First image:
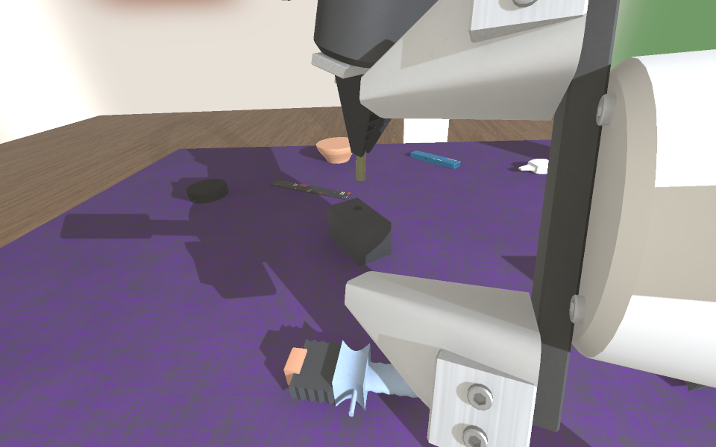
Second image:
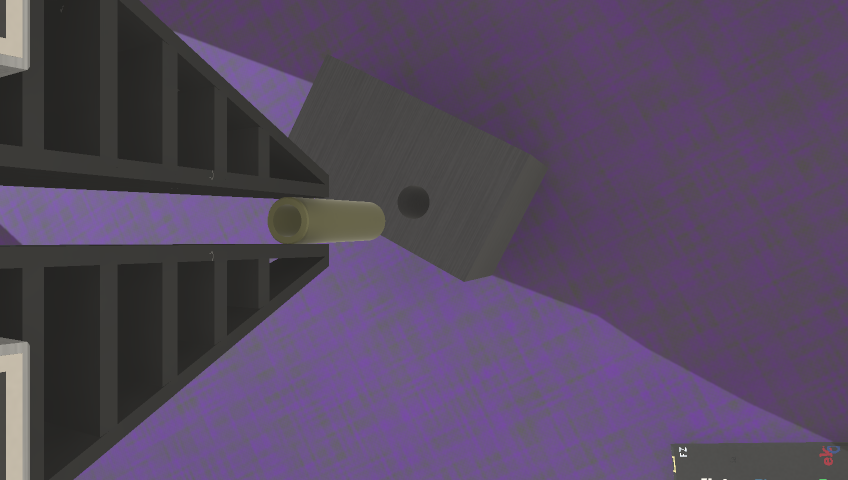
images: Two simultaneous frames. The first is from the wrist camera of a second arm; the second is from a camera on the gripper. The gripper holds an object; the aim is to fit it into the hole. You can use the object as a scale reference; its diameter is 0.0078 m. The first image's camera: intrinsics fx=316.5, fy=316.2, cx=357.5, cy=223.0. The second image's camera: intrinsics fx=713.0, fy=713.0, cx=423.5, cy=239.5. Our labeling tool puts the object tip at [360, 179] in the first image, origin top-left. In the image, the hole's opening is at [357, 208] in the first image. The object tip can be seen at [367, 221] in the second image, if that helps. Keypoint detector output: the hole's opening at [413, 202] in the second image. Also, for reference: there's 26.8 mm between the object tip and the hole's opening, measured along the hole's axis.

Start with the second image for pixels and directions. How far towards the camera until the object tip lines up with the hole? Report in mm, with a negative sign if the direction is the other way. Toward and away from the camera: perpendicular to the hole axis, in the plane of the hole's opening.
0.5
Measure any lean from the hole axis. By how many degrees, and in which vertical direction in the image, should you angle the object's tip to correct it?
2° down
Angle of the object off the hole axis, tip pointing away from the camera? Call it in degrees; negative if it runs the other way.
-4
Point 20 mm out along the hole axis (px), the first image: [356, 188]
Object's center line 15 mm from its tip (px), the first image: [360, 162]
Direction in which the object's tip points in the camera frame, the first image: [-0.02, 0.85, 0.53]
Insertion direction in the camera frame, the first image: [0.05, 0.86, 0.51]
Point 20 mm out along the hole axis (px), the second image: [384, 197]
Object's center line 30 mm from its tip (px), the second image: [289, 220]
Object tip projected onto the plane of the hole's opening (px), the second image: [408, 224]
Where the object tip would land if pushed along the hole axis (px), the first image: [361, 206]
